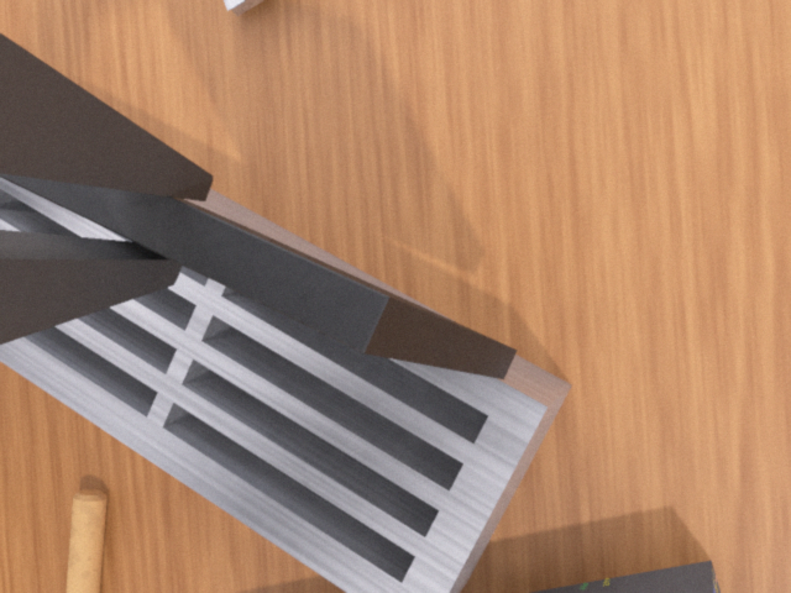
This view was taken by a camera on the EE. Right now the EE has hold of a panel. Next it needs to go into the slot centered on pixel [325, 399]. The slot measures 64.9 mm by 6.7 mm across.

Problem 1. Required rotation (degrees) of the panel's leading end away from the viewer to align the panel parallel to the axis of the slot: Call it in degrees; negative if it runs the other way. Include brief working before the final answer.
Leading end at (369, 299)
50 mm back along its center line: (266, 260)
If it were straight, that would be at (254, 306)
The difference has a component of 19.0 px toward the viewer
At about 5.92 px/mm, that's 19.0 / 5.92 = 3.2 mm
Its back end leans asin(3.2 / 50) = 4° that way, so its leading end points away from the viewer
So: -4
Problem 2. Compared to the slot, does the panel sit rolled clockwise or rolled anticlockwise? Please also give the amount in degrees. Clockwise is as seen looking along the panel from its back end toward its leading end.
4 deg anticlockwise
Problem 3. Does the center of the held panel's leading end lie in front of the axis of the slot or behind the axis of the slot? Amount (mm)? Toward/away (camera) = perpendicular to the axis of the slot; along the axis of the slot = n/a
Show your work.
Leading end at (369, 299), slot at (325, 399)
Gap along the axis ≈ 2.3 mm
Pushed straight in, it lands at (373, 299)
Its miss has a component of 66.4 px toward the viewer
Scale that way ≈ 4.38 px/mm
Offset = 66.4 / 4.38 = 15.2 mm
So: 15.2 mm in front
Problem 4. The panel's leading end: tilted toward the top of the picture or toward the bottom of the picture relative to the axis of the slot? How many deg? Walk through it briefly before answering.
Leading end at (369, 299)
50 mm back along its center line: (266, 260)
If it were straight, that would be at (254, 306)
The difference has a component of 42.6 px toward the top of the picture
At about 6.55 px/mm, that's 42.6 / 6.55 = 6.5 mm
Its back end leans asin(6.5 / 50) = 7° that way, so its leading end points toward the bottom of the picture
So: 7 deg down
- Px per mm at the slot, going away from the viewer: 4.3
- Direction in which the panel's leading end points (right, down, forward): [0.28, 0.12, 0.95]
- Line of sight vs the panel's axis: 20 deg
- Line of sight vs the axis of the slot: 25 deg
